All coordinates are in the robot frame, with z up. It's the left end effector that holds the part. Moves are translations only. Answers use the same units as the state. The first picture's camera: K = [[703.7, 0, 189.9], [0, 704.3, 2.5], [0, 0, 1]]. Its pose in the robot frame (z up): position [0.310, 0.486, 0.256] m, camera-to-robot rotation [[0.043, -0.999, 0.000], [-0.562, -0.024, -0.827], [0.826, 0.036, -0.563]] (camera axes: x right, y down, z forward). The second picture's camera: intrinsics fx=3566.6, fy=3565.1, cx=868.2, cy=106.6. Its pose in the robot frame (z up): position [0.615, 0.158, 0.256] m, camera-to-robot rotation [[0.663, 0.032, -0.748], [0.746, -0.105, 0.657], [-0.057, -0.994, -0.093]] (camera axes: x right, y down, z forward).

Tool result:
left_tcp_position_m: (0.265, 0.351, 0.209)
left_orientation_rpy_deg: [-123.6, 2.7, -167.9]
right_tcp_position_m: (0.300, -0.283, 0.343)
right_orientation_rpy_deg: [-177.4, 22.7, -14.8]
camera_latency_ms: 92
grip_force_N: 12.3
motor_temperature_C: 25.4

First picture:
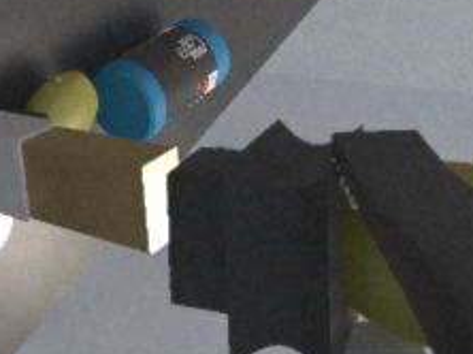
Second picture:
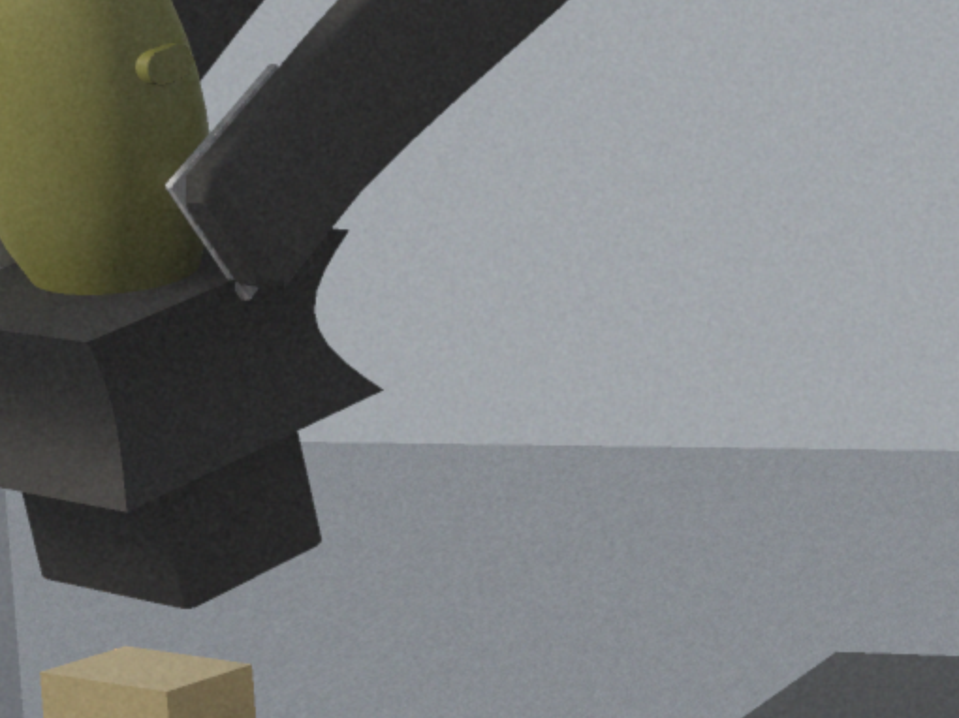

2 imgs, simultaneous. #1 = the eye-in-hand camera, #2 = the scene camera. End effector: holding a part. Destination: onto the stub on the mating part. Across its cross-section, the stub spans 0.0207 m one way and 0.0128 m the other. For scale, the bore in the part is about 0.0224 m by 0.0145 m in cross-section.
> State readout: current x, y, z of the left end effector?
(0.265, 0.351, 0.209)
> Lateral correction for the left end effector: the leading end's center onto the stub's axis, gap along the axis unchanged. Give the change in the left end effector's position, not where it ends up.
(0.001, -0.006, 0.000)
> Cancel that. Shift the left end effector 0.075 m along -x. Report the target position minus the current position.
(-0.075, 0.000, 0.000)
